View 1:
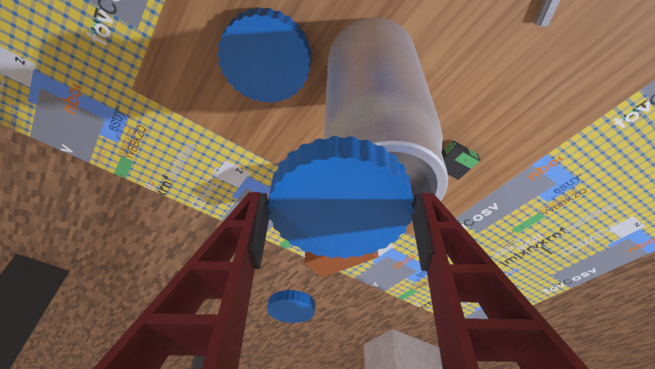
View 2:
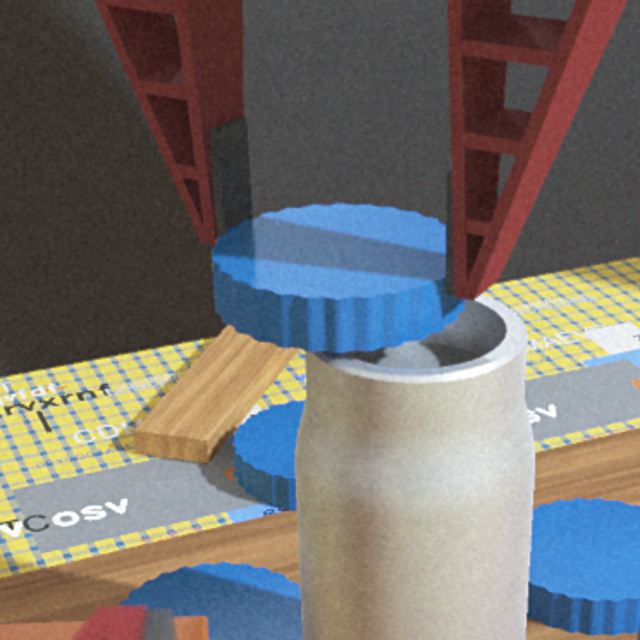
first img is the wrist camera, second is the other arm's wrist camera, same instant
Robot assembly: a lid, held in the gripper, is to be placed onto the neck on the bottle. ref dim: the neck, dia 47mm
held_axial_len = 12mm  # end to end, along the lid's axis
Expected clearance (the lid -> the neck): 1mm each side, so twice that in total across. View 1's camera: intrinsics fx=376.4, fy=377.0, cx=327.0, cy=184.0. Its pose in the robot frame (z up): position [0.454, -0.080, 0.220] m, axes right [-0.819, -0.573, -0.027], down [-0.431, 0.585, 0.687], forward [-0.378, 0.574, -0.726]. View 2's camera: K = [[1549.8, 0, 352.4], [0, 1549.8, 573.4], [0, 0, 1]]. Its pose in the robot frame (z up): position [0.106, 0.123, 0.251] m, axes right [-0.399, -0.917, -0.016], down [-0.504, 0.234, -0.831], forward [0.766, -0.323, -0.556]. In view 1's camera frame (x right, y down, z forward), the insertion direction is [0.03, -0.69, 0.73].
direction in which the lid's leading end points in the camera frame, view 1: [0.03, -0.68, 0.73]
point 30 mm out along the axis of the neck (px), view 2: (416, 190)
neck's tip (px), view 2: (415, 328)
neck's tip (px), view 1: (387, 189)
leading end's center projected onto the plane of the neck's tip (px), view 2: (340, 309)
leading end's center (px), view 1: (340, 192)
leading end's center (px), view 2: (340, 299)
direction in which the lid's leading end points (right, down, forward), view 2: [0.01, 0.84, 0.55]
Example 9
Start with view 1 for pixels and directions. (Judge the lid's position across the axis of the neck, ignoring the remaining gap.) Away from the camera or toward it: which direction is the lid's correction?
Away from the camera.
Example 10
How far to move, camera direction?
2.5 mm away from the camera.
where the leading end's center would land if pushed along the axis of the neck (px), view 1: (340, 188)
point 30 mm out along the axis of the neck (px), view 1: (395, 251)
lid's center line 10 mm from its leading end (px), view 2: (339, 255)
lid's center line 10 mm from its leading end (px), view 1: (340, 211)
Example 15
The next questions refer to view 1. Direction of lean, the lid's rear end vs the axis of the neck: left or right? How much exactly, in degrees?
0°
